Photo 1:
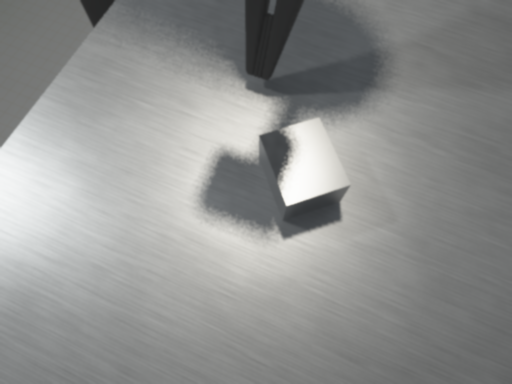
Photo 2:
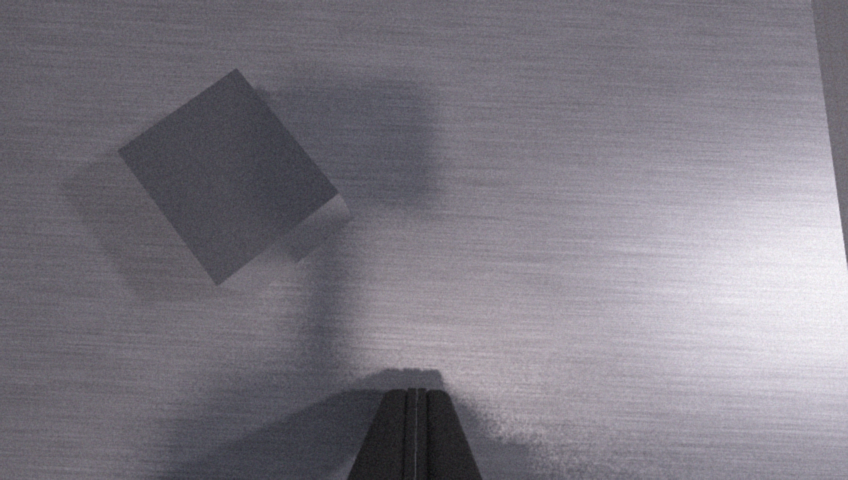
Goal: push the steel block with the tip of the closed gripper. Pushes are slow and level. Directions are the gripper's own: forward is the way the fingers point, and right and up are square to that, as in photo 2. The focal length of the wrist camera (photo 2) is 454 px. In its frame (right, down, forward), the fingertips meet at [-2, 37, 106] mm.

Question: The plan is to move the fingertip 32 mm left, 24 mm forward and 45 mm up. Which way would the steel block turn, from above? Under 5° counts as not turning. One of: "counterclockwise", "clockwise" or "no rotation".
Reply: counterclockwise

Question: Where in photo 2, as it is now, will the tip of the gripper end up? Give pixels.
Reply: [294, 186]

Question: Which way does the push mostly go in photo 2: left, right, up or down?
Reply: up

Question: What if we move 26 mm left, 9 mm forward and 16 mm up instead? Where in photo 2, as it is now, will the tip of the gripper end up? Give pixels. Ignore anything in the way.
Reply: [312, 315]
